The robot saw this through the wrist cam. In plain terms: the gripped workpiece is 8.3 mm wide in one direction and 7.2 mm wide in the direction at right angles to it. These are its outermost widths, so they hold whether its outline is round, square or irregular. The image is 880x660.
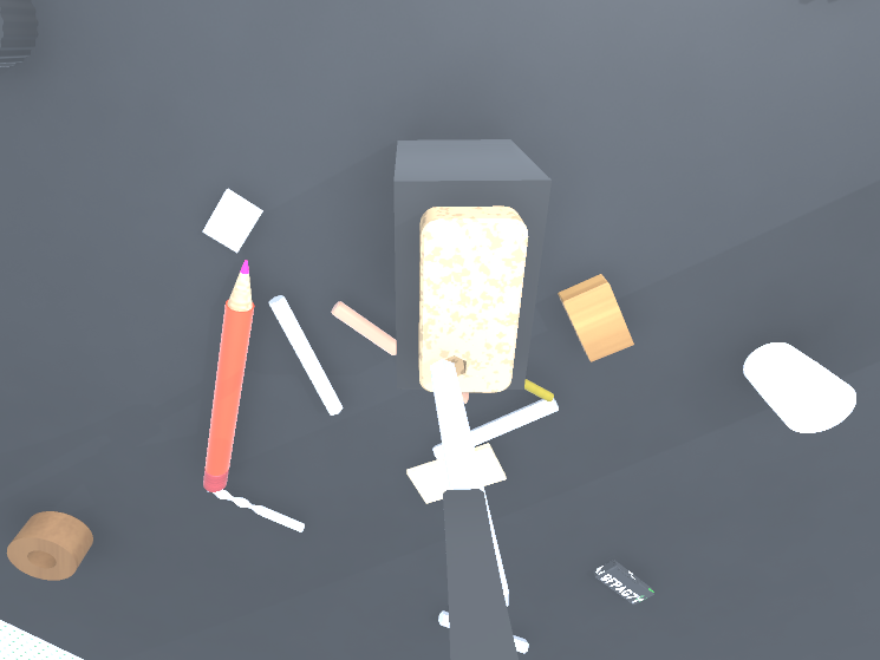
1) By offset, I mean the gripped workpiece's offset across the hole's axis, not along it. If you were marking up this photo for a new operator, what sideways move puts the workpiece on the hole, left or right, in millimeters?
Right, 3.4 mm

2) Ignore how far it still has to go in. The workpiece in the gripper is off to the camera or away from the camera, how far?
To the camera, 1.2 mm.

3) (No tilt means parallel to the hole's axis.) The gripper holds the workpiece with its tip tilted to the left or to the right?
The tip is tilted to the left.

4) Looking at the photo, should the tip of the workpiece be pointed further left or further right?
It should be pointed further right.
